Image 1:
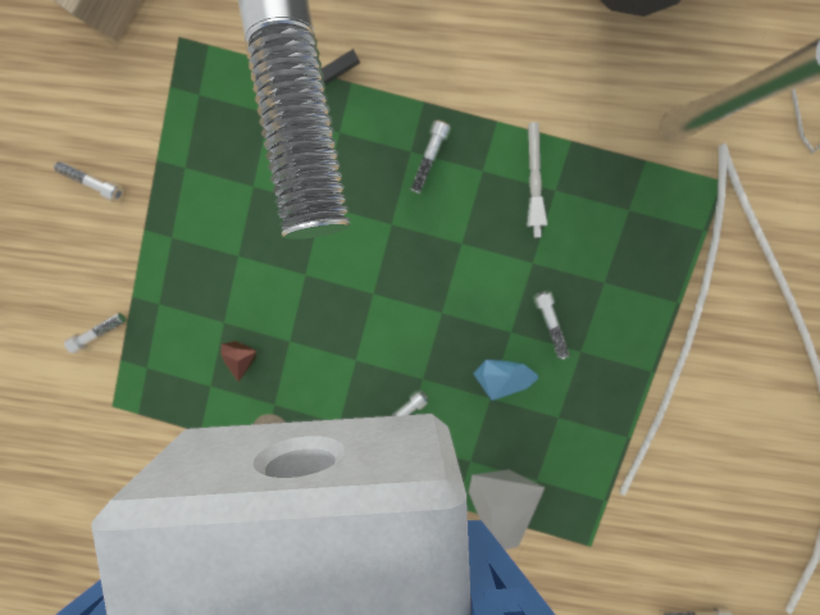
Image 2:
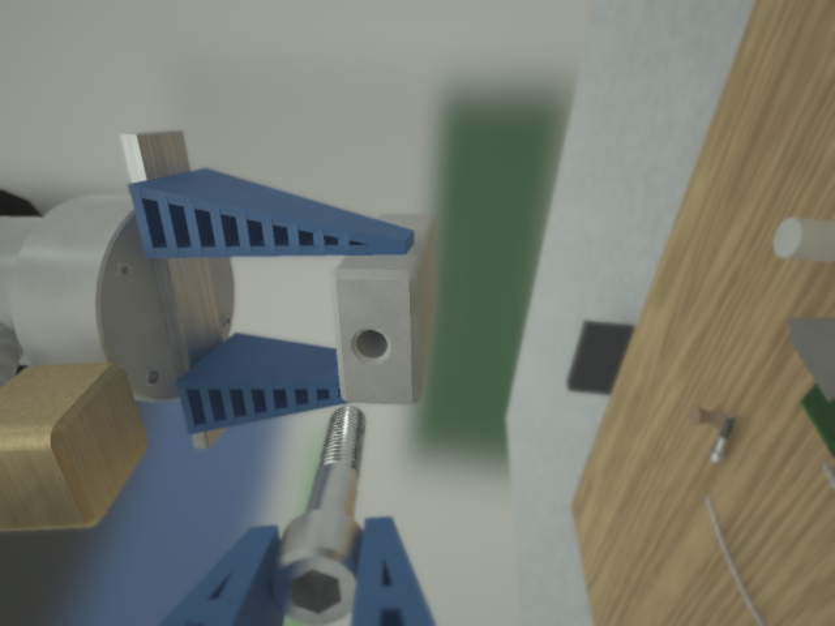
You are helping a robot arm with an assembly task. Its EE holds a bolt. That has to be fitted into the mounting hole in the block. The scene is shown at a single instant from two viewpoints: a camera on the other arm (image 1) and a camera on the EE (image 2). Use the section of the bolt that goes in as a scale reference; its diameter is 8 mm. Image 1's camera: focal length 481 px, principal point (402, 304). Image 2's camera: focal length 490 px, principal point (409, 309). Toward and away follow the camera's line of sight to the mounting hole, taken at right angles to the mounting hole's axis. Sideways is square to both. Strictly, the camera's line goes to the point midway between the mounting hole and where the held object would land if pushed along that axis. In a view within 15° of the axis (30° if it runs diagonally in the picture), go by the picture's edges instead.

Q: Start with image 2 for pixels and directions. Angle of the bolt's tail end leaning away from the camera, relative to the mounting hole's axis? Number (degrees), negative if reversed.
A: -10

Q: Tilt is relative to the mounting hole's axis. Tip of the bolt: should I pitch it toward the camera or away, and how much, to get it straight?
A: Toward, 10°
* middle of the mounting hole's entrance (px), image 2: (370, 346)
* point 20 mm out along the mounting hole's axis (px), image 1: (283, 291)

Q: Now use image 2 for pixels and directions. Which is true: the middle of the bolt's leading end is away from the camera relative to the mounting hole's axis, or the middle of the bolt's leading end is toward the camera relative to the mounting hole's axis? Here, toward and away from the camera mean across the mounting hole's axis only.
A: away

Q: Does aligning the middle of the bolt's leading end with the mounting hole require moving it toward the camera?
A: yes
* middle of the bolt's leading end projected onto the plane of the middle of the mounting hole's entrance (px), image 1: (335, 453)
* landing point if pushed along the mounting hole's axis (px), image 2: (371, 361)
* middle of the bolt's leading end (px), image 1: (317, 231)
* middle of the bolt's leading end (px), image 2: (348, 420)

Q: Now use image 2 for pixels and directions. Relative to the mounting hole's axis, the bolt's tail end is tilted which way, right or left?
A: right

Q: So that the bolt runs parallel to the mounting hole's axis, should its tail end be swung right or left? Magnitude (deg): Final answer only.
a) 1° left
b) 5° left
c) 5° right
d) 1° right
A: b
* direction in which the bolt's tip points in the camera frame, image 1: [0.18, 0.98, 0.01]
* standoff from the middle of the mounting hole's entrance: 26.5 mm
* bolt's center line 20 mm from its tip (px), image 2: (337, 475)
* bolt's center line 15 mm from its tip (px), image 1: (292, 100)
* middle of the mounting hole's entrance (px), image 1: (299, 455)
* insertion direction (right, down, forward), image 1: [0.06, 0.99, 0.15]

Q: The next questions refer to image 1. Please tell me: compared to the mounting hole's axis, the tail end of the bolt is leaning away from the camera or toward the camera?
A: away

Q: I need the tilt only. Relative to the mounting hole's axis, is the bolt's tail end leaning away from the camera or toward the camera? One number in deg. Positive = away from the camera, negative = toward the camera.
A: 10

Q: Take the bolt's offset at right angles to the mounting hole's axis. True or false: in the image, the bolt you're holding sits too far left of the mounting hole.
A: False

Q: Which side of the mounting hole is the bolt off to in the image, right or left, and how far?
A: Right, 4.3 mm
